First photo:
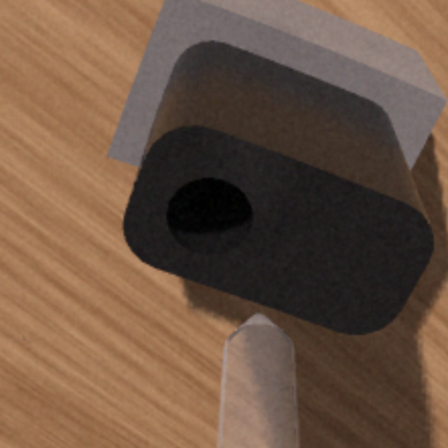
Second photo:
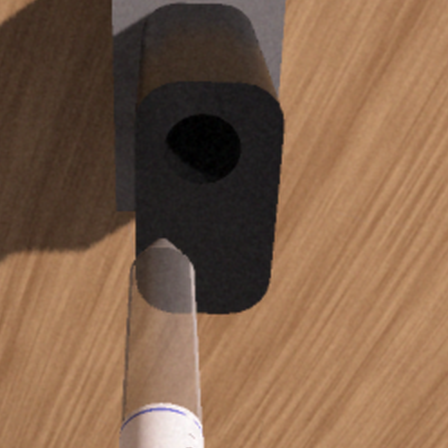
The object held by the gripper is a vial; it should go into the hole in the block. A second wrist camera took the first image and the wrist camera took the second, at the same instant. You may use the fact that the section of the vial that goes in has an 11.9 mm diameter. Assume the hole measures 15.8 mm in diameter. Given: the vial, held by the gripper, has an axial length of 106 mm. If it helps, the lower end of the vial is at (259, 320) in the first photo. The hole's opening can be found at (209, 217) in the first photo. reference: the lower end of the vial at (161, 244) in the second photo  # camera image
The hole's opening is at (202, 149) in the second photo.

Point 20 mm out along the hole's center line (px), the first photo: (203, 267)
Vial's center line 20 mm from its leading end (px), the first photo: (258, 386)
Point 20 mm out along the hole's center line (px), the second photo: (206, 194)
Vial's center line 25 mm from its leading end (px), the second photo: (161, 320)
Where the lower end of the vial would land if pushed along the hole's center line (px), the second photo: (162, 204)
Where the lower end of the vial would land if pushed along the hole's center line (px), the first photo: (259, 276)
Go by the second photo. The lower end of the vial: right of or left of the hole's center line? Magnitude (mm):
Left, 8.8 mm
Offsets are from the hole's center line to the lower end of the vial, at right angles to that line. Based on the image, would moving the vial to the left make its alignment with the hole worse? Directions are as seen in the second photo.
Yes
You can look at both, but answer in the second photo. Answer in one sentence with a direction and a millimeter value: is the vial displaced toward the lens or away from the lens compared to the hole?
It is displaced 12.5 mm away from the lens.
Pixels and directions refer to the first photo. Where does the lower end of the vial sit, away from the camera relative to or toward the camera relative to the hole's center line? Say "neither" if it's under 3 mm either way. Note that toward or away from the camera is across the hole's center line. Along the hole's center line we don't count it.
Away
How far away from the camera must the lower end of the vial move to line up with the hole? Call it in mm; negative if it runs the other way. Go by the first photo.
-11.8
